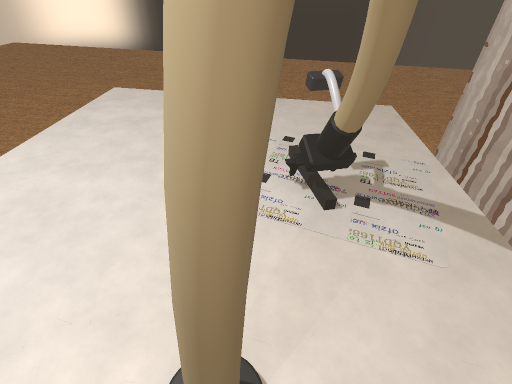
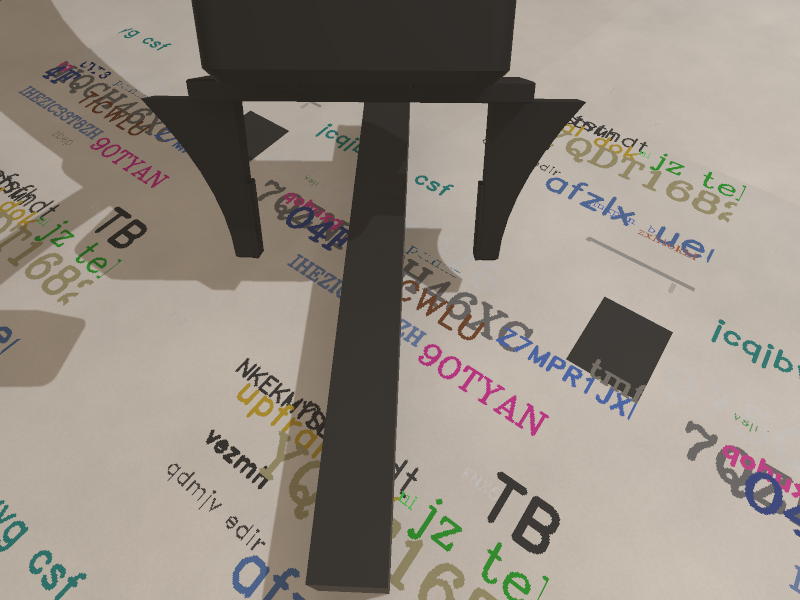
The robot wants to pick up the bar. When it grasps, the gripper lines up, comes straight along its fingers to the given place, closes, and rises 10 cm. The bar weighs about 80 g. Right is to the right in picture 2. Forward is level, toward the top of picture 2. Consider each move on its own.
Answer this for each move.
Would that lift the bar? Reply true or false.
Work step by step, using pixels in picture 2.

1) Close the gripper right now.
Open fingertips: [261, 254] and [473, 257]
Their height above the table: 17 mm
Way in: clear.
The fingers overlap it by 8 mm from their tips.
Width at the pads: 19 mm
Once gripped, the pads press on it head-on.
Weight: about 80 g
Center of mass: [375, 278]
The pads can hold that.
Answer: true

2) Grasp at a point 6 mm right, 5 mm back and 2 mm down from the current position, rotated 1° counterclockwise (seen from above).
Open fingertips: [276, 269] and [489, 269]
Their height above the table: 15 mm
Way in: clear.
The fingers overlap it by 10 mm from their tips.
Width at the pads: 19 mm
Once gripped, the pads press on it head-on.
Weight: about 80 g
Center of mass: [375, 278]
The pads can hold that.
Answer: true

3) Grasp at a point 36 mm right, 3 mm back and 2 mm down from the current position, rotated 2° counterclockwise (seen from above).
Open fingertips: [360, 267] and [573, 264]
Their height above the table: 16 mm
Way in: a finger hits the bar at [356, 241].
Answer: false
